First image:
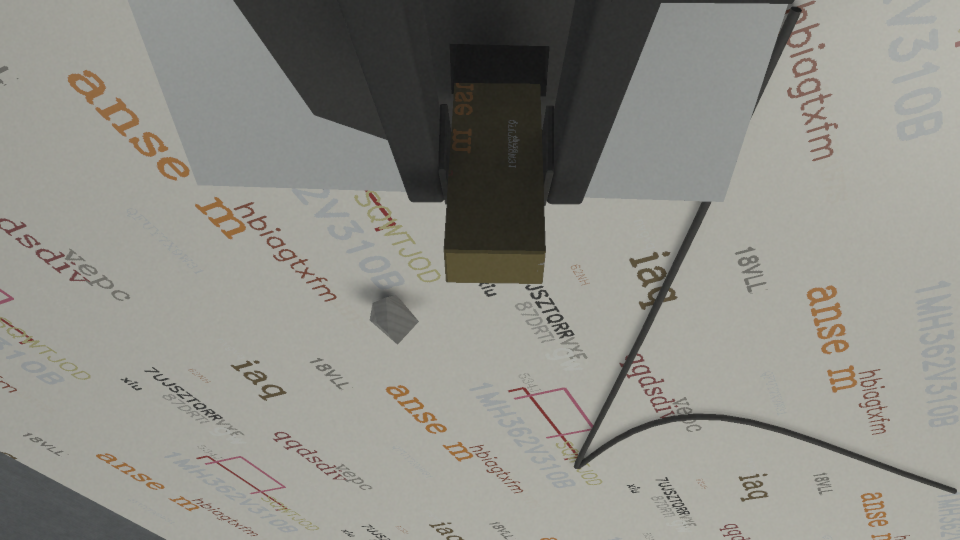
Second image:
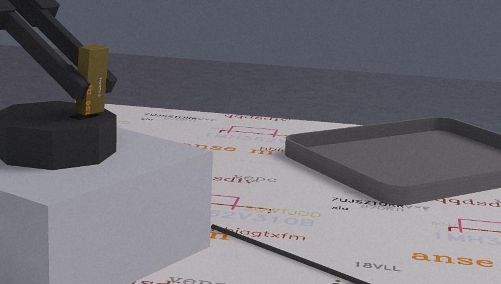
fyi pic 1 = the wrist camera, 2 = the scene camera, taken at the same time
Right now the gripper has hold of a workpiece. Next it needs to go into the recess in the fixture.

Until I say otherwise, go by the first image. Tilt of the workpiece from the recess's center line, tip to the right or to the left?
Left

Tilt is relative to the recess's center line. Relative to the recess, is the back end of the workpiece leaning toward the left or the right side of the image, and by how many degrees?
Toward the right side, 2 degrees

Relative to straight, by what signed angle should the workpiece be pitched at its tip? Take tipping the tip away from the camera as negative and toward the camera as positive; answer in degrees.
-4°

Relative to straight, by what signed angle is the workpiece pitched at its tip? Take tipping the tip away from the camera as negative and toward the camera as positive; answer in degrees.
+4°

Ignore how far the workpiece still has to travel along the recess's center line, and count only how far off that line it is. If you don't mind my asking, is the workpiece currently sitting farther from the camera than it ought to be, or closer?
farther
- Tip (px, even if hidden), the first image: (496, 99)
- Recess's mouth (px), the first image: (499, 70)
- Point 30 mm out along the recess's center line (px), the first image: (493, 171)
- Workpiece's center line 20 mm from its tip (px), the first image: (495, 171)
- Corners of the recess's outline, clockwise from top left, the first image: (449, 43), (549, 46), (545, 96), (451, 93)
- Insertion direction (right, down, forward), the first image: [0.05, -0.75, 0.65]
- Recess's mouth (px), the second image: (84, 116)
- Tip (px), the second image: (89, 112)
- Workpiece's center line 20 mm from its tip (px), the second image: (91, 81)
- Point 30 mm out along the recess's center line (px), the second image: (84, 70)
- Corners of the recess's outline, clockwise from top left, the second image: (67, 117), (88, 111), (101, 115), (80, 120)
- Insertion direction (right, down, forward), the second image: [-0.04, 0.96, 0.27]
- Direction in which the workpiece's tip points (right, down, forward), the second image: [-0.12, 0.95, 0.29]
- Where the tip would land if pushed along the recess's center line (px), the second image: (89, 117)
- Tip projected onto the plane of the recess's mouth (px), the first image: (497, 89)

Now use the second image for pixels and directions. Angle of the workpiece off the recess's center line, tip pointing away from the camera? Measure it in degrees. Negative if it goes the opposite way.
2

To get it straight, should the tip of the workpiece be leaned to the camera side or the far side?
Lean it 2° to the camera side.
